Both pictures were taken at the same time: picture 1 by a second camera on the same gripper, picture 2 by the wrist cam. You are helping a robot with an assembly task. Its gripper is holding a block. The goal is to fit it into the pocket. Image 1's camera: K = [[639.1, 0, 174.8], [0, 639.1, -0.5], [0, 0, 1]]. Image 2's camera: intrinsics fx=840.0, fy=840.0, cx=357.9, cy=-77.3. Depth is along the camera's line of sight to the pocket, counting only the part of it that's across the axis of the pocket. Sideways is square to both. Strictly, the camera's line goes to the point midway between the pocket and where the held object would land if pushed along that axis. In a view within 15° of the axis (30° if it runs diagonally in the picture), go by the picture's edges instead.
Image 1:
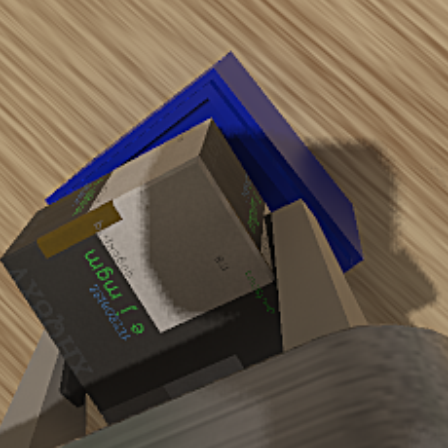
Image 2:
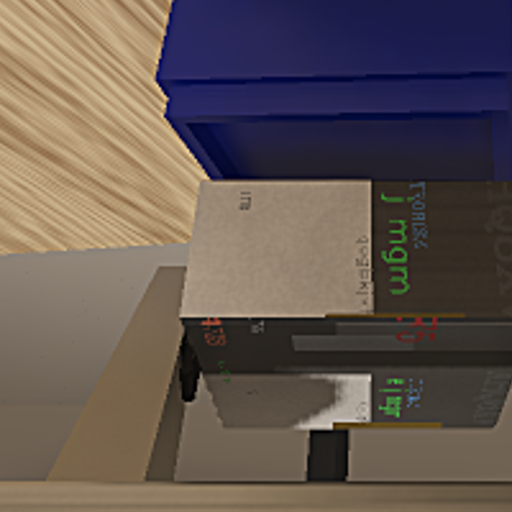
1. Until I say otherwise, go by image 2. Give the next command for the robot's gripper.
Swing the block's back end 3 deg left and 8 deg to the far side, pivoting on its leading end. Twist it 8 deg counterclockwise, as seen from its back end. Move the block 0.9 mm left and 1.3 mm to the near side. Then guide it straight in.
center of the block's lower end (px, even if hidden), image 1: (177, 253)
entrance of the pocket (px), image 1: (192, 236)
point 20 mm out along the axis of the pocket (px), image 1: (176, 273)
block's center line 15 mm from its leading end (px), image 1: (165, 294)
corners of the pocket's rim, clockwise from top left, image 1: (60, 211), (207, 97), (336, 264), (177, 372)
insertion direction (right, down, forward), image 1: [0.20, -0.03, 0.98]
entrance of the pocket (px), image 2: (356, 180)
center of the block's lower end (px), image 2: (358, 248)
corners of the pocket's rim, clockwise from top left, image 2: (185, 123), (491, 118), (497, 226), (257, 225)
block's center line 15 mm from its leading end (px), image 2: (358, 340)
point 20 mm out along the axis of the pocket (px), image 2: (350, 298)
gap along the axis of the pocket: 11.4 mm
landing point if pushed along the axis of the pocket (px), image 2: (361, 183)
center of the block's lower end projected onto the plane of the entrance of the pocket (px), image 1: (187, 233)
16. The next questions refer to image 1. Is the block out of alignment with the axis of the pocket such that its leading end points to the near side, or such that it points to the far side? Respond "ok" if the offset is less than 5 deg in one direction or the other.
near side
